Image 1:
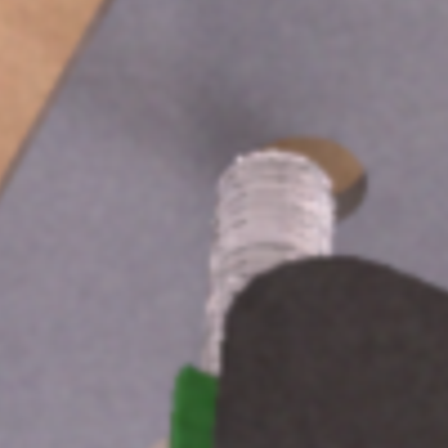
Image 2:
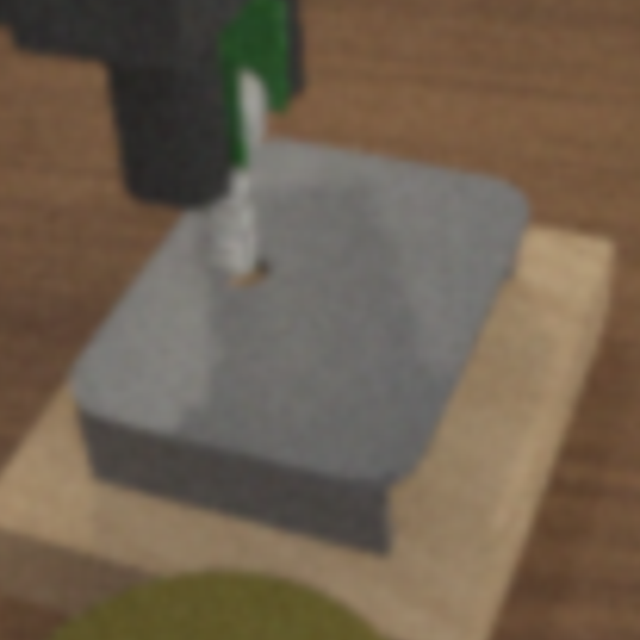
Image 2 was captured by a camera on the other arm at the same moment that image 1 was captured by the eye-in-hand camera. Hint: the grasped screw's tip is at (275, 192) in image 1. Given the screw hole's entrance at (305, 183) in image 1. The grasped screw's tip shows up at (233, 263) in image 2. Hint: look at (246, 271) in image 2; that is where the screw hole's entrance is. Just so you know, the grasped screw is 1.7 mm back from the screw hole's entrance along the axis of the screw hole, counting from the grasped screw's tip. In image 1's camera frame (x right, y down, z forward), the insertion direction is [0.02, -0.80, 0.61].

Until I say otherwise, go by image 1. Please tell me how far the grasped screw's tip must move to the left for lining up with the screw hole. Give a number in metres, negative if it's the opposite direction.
-0.002
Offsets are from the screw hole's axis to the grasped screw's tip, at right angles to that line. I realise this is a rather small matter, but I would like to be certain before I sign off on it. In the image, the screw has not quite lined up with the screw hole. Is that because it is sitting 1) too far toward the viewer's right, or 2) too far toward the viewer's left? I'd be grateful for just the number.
2
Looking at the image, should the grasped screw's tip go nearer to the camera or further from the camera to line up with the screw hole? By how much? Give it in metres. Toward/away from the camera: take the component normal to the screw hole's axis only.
Further, 0.001 m
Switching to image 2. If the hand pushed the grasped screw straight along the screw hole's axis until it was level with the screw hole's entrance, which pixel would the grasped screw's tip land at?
(234, 270)
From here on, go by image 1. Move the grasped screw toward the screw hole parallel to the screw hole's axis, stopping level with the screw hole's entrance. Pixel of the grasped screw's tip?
(276, 175)
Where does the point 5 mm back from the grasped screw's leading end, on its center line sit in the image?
(272, 243)
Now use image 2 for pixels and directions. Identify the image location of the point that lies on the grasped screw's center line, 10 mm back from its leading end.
(228, 217)
